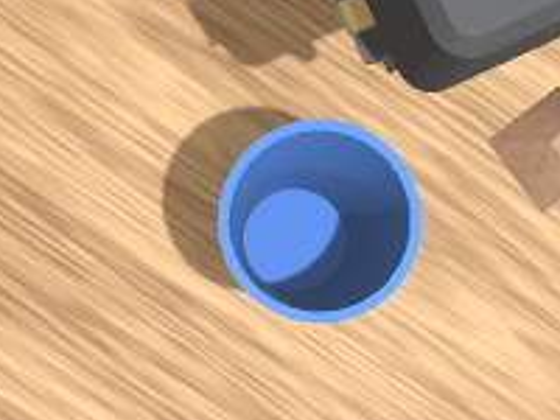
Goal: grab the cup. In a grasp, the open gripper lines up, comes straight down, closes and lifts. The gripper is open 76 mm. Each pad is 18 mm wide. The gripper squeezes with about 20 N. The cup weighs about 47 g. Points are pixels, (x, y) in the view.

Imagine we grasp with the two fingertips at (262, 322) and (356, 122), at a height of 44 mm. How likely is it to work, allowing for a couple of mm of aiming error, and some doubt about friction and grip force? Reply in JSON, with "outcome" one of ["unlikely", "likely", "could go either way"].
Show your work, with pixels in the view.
Way in: clear.
The fingers overlap it by 36 mm from their tips.
Width at the pads: 64 mm
Once gripped, the pads press on it head-on.
Weight: about 47 g
Center of mass: (304, 232), 1 mm horizontally from the middle of where it's gripped
The pads can hold that.
Answer: {"outcome": "likely"}
